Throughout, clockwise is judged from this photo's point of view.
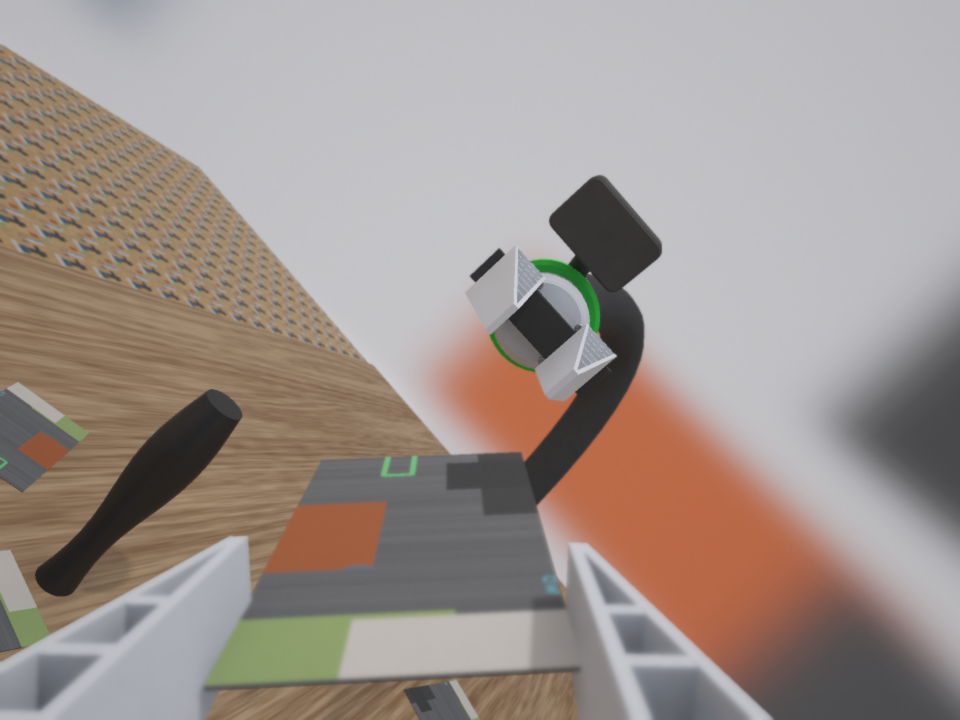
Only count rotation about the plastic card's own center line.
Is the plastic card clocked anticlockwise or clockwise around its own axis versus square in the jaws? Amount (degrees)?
2° anticlockwise
